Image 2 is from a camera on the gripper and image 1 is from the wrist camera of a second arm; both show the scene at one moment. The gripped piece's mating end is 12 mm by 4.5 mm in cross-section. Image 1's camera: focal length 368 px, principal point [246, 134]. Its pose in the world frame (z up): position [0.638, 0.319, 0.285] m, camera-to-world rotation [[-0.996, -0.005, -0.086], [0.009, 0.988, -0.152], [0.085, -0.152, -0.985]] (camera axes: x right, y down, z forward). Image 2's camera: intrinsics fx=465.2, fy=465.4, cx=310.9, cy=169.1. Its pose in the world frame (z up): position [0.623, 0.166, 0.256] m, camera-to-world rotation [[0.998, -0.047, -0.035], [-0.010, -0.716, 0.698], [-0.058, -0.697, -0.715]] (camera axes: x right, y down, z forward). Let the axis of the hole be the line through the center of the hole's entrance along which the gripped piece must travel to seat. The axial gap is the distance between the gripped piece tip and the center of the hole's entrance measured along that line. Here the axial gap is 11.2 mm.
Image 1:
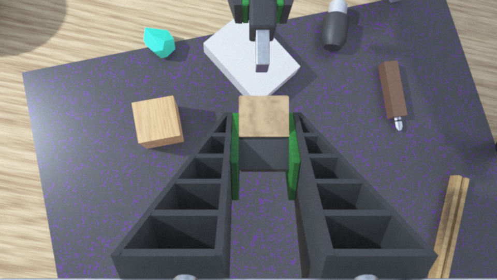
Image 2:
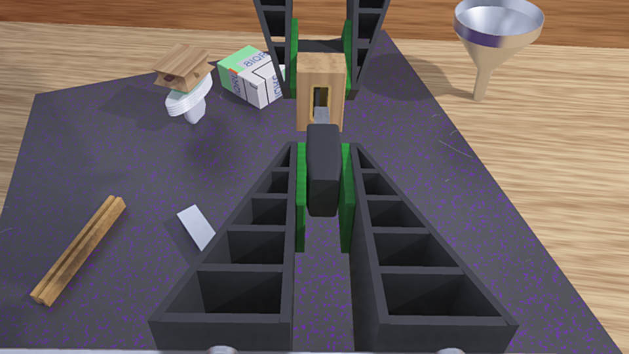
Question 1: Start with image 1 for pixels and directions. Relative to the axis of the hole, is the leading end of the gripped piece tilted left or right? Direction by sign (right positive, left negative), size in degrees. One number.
0.0
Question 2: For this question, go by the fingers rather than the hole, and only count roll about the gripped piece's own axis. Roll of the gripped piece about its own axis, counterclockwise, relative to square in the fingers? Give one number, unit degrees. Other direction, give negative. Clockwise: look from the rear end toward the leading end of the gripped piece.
0.0
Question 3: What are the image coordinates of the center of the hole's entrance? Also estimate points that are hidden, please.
[262, 100]
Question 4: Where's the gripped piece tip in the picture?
[262, 68]
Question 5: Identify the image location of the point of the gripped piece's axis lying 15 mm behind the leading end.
[262, 26]
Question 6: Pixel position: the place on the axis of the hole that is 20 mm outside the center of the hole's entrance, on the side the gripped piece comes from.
[262, 44]
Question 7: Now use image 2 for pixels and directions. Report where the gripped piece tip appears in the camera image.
[320, 122]
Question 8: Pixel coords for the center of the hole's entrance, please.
[320, 103]
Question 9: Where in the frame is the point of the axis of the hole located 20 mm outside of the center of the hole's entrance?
[321, 139]
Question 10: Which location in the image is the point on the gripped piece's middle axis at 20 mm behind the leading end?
[322, 163]
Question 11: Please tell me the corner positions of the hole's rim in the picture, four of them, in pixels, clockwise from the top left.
[313, 86], [328, 87], [326, 119], [312, 118]
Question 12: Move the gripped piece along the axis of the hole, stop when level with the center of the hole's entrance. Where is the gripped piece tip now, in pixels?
[320, 103]
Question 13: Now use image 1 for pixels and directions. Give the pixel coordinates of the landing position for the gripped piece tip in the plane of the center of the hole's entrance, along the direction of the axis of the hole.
[262, 100]
